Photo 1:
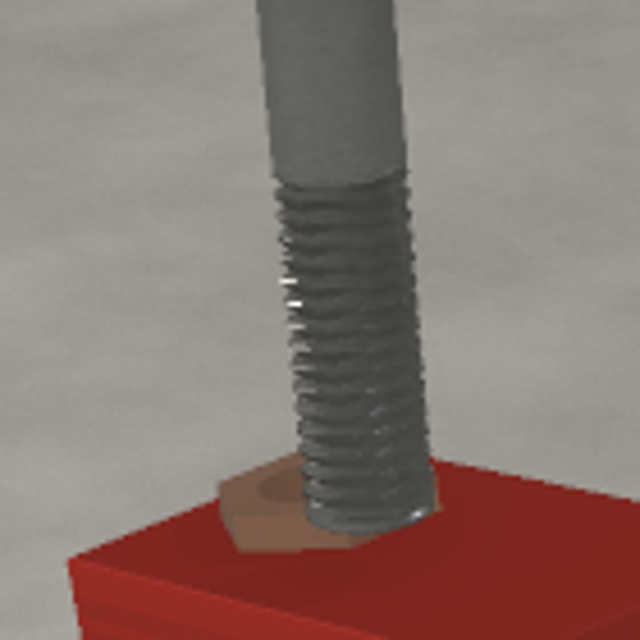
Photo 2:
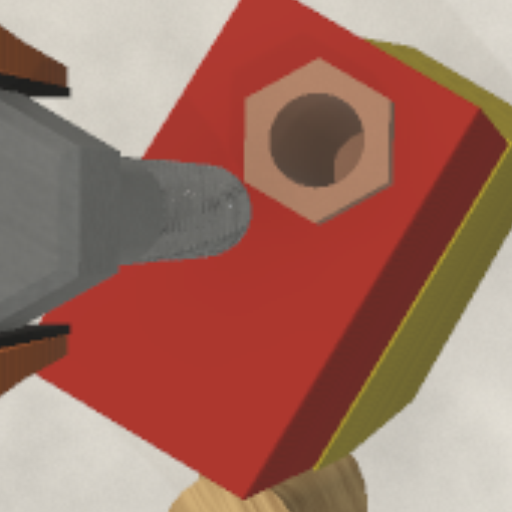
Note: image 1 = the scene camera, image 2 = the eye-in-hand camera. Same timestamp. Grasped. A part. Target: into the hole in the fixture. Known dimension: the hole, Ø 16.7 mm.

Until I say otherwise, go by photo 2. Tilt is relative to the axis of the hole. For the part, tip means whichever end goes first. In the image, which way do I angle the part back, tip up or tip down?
Tip down

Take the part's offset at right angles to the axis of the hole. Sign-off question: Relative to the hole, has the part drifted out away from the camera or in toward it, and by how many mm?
Out away from the camera, 12.8 mm

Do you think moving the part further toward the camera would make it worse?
No

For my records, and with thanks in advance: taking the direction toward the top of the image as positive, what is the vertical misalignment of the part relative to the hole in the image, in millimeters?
-17.9 mm

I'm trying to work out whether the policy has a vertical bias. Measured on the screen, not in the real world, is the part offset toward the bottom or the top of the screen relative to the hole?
Bottom
